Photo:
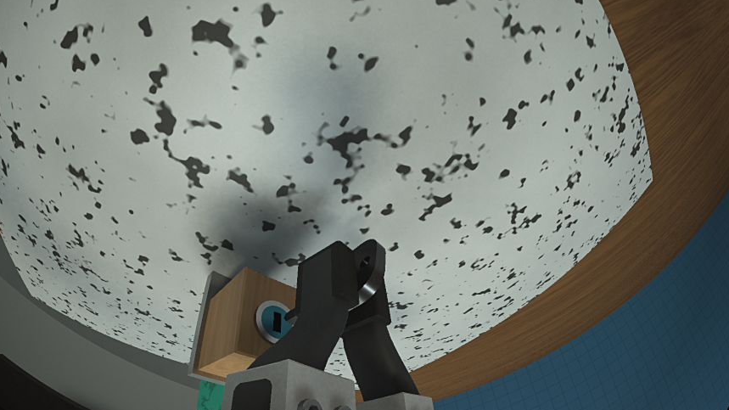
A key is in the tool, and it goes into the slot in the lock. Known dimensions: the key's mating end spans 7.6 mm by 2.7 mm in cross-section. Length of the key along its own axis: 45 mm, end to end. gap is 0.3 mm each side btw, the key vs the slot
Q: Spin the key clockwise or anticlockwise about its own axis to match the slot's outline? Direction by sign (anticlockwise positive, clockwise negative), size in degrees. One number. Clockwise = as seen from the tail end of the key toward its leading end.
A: 18
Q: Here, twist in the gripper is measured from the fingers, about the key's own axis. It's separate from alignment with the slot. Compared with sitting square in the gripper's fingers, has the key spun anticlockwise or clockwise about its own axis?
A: Clockwise
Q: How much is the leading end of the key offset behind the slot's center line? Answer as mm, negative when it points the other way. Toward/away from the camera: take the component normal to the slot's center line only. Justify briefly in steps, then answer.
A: Leading end at (287, 318), slot at (277, 322)
Gap along the axis ≈ 4.0 mm
Pushed straight in, it lands at (281, 321)
Its miss has a component of 3.9 px away from the viewer
Scale that way ≈ 2.02 px/mm
Offset = 3.9 / 2.02 = 1.9 mm
So: 1.9
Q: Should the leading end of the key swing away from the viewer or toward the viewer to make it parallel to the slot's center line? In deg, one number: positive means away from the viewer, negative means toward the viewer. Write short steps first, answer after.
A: If it were straight, the key would be seen about 42° from end-on
It's seen about 41° from end-on
Its tail end leans 42 - 41 = 1° toward the viewer, so its leading end points away from the viewer
So: -1
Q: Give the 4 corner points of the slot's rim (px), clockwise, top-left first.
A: (273, 311), (281, 313), (280, 333), (272, 330)
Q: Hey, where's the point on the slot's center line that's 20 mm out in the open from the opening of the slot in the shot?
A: (310, 301)
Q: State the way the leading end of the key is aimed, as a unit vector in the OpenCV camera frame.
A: [-0.64, 0.63, 0.45]
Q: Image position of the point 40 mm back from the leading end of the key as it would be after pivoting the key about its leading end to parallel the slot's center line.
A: (368, 266)
